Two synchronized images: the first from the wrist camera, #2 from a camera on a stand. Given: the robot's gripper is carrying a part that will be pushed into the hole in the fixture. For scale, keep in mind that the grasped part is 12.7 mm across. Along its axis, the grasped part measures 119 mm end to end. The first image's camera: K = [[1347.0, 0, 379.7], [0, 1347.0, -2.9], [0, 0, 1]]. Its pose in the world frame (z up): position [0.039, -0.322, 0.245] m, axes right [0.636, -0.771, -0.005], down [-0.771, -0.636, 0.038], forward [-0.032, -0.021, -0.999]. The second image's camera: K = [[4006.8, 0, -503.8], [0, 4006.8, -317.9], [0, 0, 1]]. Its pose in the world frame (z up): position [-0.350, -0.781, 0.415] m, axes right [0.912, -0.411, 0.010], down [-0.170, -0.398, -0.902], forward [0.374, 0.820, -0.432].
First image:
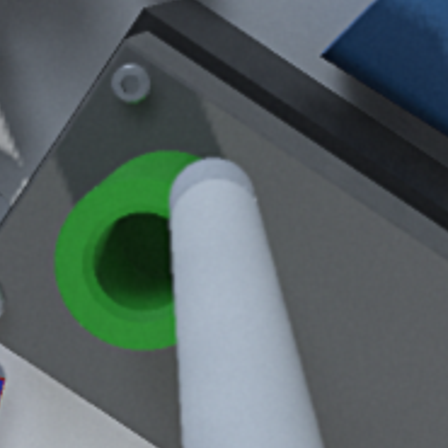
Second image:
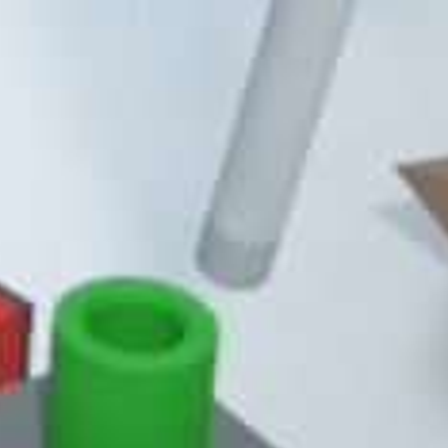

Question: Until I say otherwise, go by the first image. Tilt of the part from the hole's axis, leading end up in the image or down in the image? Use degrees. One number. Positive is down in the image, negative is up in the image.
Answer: -6.3

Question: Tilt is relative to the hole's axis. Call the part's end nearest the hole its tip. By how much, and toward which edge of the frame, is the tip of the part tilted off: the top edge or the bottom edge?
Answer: 6.3° toward the top edge

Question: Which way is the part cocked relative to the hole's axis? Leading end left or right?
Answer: Left

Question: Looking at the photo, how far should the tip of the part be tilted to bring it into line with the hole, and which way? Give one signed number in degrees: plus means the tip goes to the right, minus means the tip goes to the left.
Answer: 10.0°

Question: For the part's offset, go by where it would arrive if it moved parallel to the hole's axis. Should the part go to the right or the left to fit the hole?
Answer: It should go to the left.

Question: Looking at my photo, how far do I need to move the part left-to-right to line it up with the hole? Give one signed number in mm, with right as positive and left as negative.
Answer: -12 mm

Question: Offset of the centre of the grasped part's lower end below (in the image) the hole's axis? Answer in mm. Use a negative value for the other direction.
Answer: -12
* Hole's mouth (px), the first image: (141, 263)
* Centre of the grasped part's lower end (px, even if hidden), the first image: (211, 197)
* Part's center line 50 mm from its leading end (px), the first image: (232, 324)
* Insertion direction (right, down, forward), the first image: [0.00, -0.04, 1.00]
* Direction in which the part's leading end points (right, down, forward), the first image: [-0.17, -0.15, 0.97]
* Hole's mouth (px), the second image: (136, 321)
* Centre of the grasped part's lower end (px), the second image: (231, 268)
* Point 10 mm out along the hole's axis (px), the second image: (140, 270)
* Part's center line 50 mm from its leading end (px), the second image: (301, 41)
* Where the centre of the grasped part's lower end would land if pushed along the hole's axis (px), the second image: (227, 303)
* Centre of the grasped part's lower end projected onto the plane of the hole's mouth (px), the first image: (217, 189)
